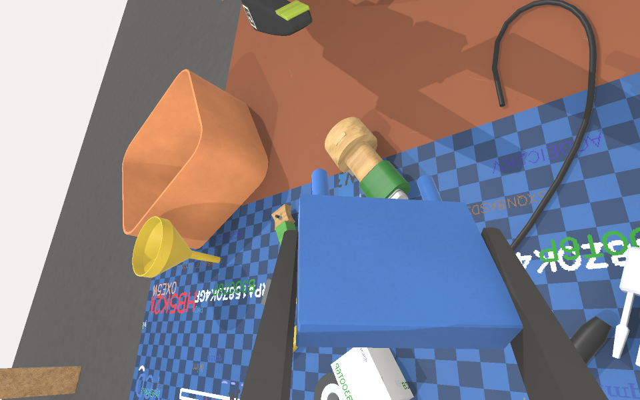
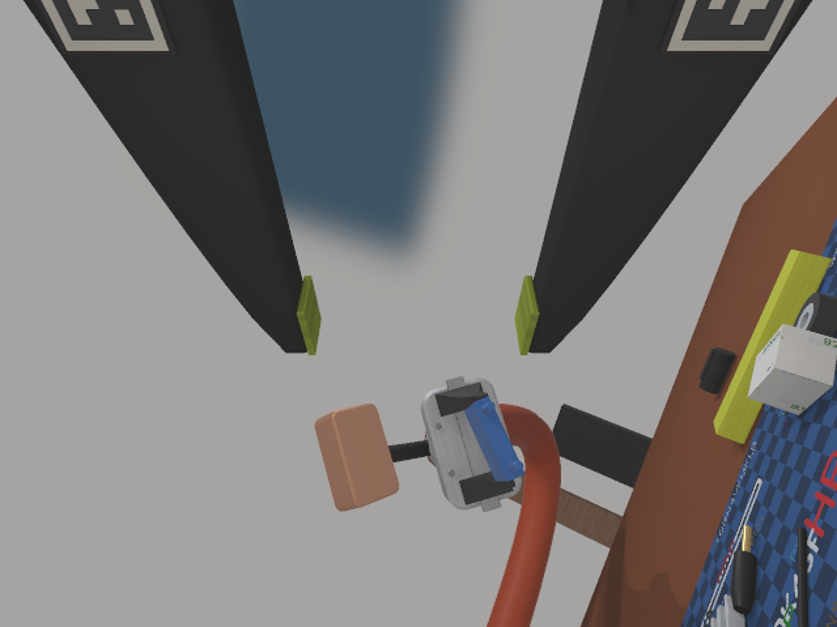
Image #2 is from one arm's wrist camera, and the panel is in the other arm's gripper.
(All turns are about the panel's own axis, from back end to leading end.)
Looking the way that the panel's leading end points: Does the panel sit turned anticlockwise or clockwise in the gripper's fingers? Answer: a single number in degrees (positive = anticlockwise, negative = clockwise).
-8
